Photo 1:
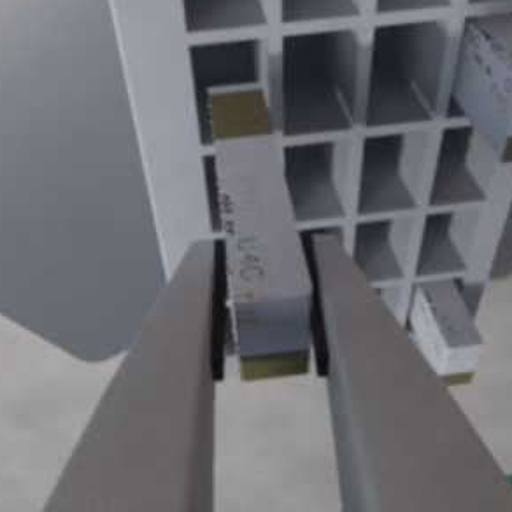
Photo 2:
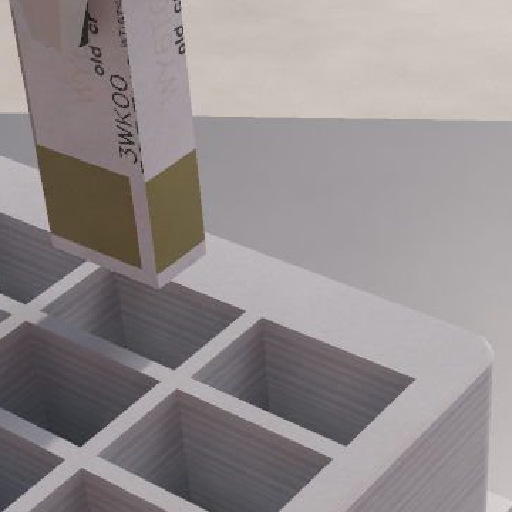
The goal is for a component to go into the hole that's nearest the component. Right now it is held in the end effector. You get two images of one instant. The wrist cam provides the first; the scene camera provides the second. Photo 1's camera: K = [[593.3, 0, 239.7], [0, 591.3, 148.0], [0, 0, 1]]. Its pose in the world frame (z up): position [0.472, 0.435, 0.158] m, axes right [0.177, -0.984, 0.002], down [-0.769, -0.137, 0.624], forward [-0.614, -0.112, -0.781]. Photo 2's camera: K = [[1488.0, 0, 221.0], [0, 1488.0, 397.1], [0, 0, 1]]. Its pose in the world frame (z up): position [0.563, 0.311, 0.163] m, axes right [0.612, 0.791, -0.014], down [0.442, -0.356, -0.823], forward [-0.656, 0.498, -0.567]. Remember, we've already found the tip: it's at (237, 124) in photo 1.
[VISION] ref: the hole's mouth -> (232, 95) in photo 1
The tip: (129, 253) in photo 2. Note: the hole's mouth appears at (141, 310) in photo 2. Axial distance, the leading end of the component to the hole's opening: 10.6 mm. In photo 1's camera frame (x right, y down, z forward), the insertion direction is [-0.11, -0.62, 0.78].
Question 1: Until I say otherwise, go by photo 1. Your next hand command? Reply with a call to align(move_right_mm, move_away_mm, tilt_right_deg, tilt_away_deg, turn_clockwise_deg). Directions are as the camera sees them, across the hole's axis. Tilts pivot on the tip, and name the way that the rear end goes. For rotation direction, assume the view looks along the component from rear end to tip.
align(0.1, -1.0, 0, 0, 0)
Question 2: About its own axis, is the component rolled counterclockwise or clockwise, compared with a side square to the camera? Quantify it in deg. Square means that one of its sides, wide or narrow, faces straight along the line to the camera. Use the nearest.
4.4° clockwise
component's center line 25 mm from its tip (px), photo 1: (250, 202)
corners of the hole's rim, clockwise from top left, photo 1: (188, 45), (268, 37), (271, 138), (200, 146)
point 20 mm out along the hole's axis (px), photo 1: (242, 147)
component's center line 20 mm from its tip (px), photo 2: (112, 137)
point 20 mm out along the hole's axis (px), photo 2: (126, 202)
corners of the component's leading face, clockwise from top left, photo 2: (58, 249), (102, 219), (201, 257), (158, 289)
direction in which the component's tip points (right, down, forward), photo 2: [0.08, 0.77, 0.63]
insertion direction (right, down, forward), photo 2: [0.08, 0.77, 0.63]
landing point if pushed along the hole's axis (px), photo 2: (137, 308)
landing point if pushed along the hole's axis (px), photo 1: (232, 98)
